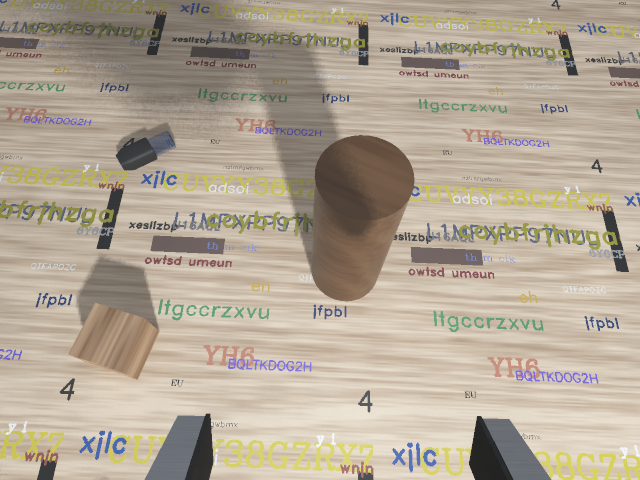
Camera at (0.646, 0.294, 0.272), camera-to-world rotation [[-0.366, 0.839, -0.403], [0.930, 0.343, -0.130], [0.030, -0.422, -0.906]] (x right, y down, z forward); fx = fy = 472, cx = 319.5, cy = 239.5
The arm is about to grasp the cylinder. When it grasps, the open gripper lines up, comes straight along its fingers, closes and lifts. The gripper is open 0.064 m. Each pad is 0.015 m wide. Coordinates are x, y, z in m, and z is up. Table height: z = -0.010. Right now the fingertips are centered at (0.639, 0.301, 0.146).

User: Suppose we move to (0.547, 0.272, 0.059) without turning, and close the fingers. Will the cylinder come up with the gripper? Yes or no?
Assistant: Yes

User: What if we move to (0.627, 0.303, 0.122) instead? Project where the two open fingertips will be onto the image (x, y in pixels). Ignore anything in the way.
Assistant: (249, 405) and (461, 408)

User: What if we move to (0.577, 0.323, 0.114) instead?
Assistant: (364, 291) and (544, 293)

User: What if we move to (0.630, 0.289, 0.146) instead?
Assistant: (186, 383) and (436, 386)

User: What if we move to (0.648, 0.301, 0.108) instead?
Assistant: (220, 473) and (425, 474)
